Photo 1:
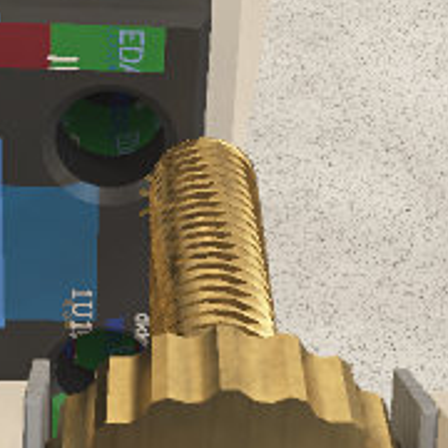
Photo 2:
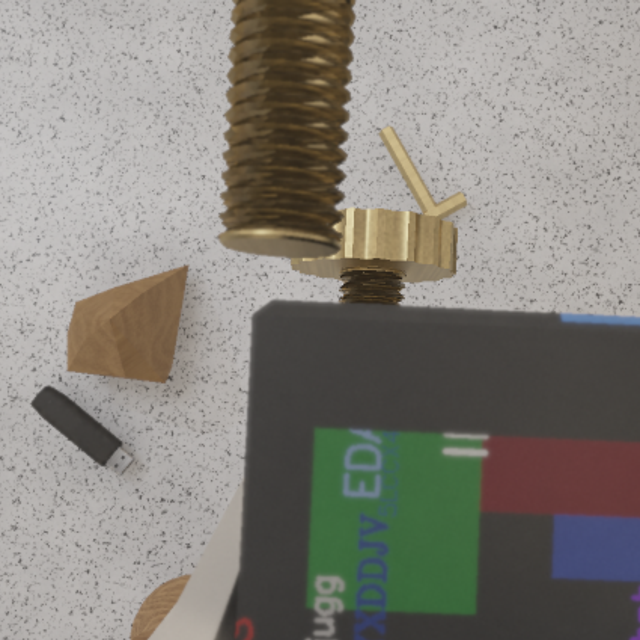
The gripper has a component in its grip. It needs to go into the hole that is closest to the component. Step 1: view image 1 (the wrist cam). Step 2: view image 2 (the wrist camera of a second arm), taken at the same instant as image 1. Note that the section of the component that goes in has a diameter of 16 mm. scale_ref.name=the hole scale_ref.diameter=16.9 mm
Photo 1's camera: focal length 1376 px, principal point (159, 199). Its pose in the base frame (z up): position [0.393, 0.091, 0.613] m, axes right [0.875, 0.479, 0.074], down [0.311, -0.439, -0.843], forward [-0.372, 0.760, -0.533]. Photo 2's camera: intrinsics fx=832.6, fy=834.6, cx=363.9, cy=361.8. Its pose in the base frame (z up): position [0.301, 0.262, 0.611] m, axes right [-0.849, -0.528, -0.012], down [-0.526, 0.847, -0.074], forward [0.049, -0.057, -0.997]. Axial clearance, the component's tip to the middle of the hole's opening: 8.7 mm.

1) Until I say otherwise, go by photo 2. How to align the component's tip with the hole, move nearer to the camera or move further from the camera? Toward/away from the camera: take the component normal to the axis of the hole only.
nearer

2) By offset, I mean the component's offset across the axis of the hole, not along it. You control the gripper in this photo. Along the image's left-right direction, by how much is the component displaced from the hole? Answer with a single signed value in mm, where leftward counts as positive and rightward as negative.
+14.0 mm

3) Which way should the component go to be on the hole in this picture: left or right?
right

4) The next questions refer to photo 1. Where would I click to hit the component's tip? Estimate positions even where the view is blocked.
(203, 182)

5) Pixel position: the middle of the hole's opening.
(109, 146)

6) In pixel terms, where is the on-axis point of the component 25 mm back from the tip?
(209, 274)

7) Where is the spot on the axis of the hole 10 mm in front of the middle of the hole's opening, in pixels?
(108, 178)

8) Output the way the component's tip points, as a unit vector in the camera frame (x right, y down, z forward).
[0.00, -0.50, 0.87]

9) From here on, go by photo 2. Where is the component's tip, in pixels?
(280, 248)

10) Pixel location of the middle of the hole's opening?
(388, 322)

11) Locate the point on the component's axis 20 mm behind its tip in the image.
(289, 91)

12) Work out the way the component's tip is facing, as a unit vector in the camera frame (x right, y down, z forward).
[-0.06, 1.00, -0.03]

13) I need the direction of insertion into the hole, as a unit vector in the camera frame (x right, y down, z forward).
[-0.05, 1.00, -0.04]

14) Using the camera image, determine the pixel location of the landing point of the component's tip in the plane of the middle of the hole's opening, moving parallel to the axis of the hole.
(276, 317)

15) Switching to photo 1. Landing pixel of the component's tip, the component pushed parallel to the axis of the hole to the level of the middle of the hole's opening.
(201, 154)

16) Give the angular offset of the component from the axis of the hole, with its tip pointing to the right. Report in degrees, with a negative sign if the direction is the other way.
1

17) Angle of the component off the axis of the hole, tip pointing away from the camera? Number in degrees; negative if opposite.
0

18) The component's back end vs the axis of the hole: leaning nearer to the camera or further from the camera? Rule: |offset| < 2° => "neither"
neither
